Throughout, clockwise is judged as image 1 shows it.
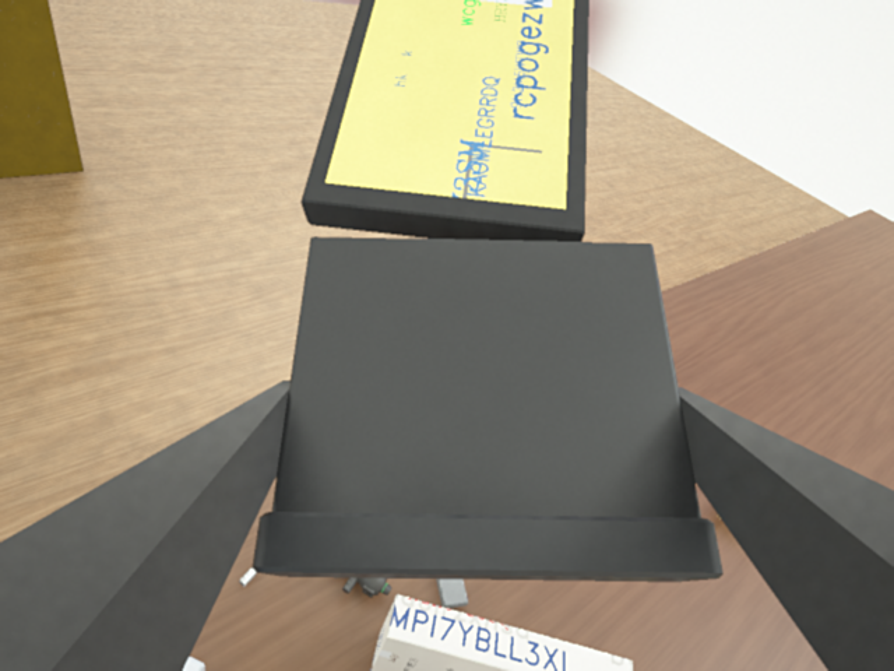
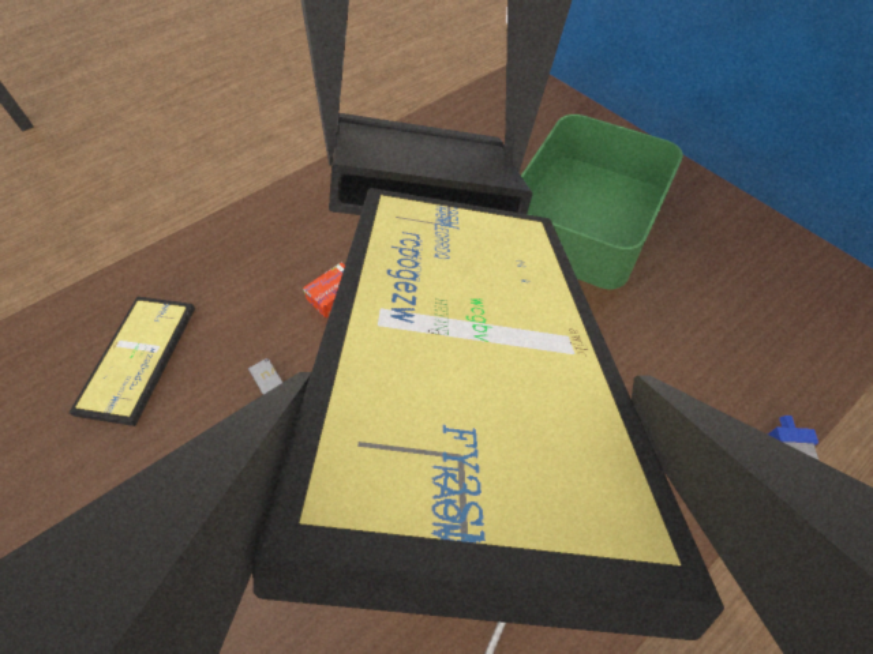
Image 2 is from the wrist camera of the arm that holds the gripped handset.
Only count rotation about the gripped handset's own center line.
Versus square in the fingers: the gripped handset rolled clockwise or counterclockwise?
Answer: Counterclockwise
